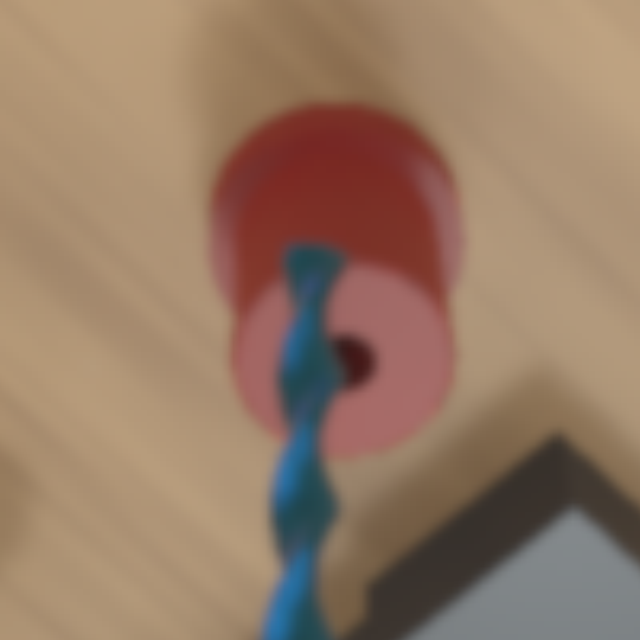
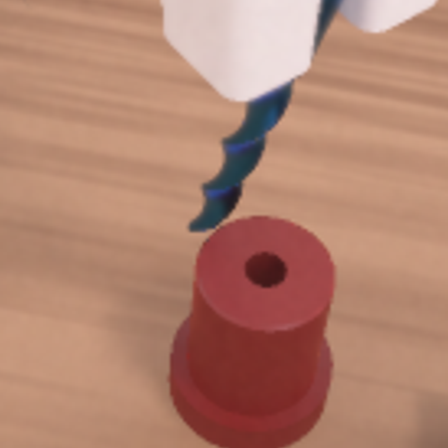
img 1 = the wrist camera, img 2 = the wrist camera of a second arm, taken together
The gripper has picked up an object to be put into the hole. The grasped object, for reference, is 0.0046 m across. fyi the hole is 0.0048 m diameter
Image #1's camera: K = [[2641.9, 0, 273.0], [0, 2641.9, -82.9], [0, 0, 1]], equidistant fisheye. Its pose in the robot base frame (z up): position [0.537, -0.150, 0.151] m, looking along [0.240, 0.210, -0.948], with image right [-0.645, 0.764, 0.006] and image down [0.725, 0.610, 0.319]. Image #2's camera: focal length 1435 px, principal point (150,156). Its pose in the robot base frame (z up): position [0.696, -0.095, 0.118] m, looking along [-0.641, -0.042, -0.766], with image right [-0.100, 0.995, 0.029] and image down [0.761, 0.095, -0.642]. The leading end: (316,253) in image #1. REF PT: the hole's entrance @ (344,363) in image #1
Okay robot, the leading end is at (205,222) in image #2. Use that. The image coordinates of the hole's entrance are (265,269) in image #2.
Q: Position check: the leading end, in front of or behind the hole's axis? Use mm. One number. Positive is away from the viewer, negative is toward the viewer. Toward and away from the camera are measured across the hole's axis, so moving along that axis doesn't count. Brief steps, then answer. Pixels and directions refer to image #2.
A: Image #2: leading end at (205,222), hole at (265,269)
Image #1: leading end at (316,253), hole at (344,363)
Let g be the gap along the axis, d the offset away from image #2's camera, and s the offset to the right in image #2
s ≈ -7.5 mm
In image #2 it looks 4.2 mm out along the axis: 0.59 g + 0.81 d + 0.03 s = 4.2
In image #1 it looks -7.7 mm out along the axis: 0.47 g - 0.61 d + 0.64 s = -7.7
Solving: g = 0.5 mm, d = 5.1 mm
=> +5.1
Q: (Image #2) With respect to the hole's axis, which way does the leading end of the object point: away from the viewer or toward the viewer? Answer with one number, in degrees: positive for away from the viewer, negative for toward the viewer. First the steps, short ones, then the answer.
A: Leading end at (205,222)
30 mm back along its center line: (261,105)
If it were straight, that would be at (223,39)
The difference has a component of 53.0 px toward the viewer
At about 7.42 px/mm, that's 53.0 / 7.42 = 7.1 mm
Its rear end leans asin(7.1 / 30) = 14° that way, so its leading end points away from the viewer
=> +14
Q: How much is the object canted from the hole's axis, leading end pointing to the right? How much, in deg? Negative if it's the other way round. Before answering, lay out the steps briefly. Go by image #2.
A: Leading end at (205,222)
30 mm back along its center line: (261,105)
If it were straight, that would be at (223,39)
The difference has a component of 47.1 px to the right
At about 10.25 px/mm, that's 47.1 / 10.25 = 4.6 mm
Its rear end leans asin(4.6 / 30) = 9° that way, so its leading end points to the left
=> -9
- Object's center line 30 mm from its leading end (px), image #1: (301,582)
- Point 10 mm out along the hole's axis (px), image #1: (348,433)
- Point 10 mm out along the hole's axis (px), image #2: (274,215)
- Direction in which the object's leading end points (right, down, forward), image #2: [-0.15, 0.42, 0.90]
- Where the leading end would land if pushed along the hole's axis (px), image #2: (205,225)
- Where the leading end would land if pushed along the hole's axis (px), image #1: (316,250)
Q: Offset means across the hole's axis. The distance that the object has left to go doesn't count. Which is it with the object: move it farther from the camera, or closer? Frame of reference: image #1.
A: Move it farther from the camera, 9.0 mm.
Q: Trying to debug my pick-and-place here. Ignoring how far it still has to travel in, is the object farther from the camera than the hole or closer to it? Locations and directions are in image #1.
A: Closer
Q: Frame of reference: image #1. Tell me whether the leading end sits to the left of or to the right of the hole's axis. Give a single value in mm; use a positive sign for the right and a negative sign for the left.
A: -1.5
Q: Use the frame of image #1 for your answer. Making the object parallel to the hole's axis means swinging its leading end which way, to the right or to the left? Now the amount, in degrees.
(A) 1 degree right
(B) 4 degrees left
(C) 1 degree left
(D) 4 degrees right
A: B
